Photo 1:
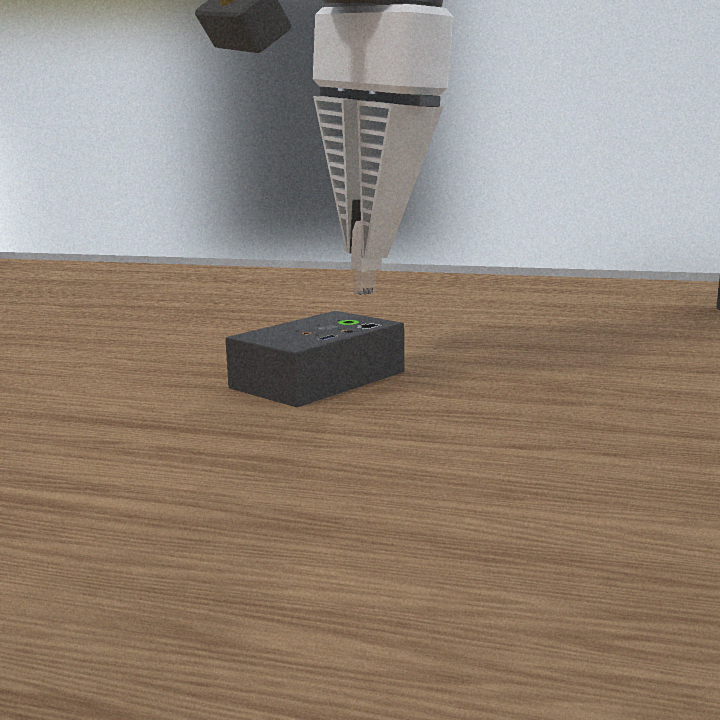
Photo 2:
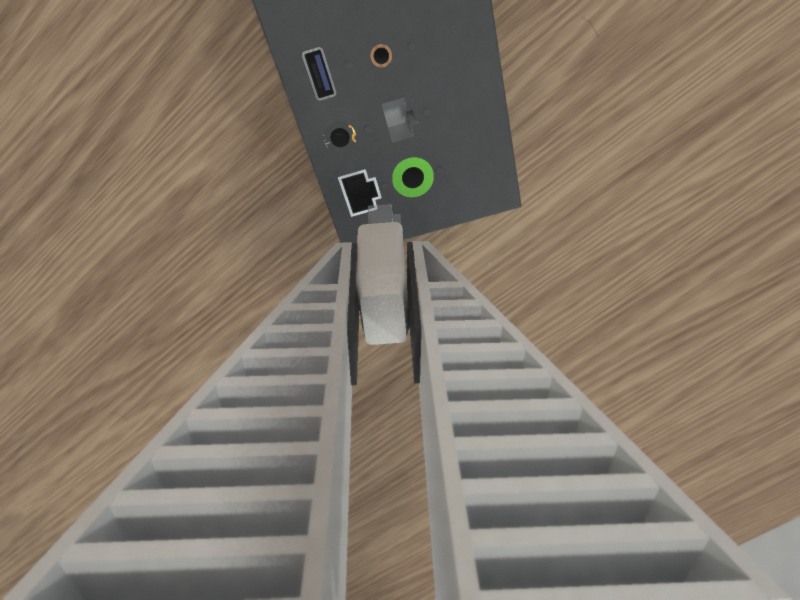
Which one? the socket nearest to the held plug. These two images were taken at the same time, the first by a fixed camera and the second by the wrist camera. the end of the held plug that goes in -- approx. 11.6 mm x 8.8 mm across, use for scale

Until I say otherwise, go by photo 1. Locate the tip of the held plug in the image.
(364, 293)

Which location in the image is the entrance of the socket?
(369, 326)

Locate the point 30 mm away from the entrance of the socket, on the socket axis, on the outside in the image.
(368, 278)

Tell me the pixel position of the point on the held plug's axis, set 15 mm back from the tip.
(365, 269)

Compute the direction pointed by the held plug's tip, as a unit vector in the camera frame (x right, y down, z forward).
[-0.06, 0.96, 0.29]

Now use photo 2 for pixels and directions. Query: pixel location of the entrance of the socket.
(358, 193)

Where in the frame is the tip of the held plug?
(381, 222)

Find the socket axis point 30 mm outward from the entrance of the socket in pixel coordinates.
(363, 237)

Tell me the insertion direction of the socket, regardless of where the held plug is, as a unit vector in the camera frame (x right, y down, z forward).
[-0.11, -0.55, 0.83]

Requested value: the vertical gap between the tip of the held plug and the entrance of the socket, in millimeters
20.0

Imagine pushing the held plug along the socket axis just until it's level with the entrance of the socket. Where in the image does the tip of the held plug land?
(376, 194)

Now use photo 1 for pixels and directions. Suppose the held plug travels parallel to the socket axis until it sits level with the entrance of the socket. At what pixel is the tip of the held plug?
(365, 324)

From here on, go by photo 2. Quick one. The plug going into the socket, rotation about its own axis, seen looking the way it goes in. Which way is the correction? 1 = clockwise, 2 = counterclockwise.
2

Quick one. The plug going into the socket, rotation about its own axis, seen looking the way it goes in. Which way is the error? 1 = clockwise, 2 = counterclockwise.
1

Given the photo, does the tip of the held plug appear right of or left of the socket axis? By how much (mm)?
5.7 mm right

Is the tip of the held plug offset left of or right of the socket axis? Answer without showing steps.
Right

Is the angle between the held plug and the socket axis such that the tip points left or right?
Right

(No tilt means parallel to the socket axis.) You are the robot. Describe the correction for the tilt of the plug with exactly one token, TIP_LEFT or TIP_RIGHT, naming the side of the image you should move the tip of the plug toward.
TIP_LEFT

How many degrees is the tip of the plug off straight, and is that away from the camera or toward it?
2.5°, toward the camera

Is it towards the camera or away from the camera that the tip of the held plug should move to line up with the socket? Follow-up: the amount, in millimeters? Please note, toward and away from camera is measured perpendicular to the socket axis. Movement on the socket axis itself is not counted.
1.3 mm towards

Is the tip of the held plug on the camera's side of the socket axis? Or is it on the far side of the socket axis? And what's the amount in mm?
1.3 mm to the far side
